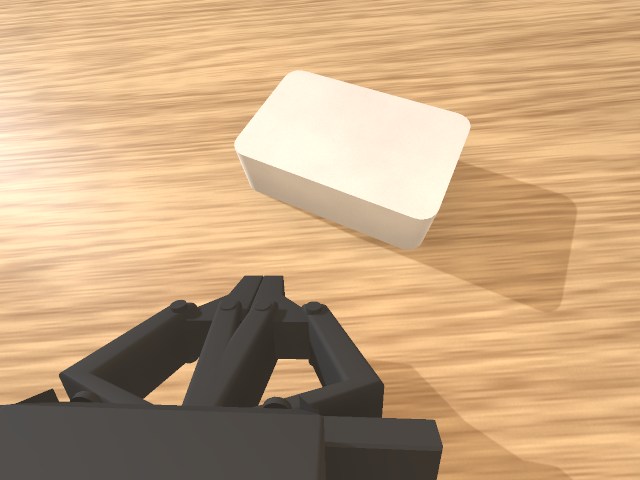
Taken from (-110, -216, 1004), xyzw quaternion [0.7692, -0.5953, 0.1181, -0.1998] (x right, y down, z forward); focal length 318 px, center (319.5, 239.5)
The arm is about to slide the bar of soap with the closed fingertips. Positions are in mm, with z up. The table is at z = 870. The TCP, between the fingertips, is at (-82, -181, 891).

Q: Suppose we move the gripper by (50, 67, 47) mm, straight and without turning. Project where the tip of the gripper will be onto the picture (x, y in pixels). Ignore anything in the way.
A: (102, 67)

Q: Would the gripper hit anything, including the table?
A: No.

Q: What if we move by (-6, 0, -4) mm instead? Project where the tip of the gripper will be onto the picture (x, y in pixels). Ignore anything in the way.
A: (262, 309)
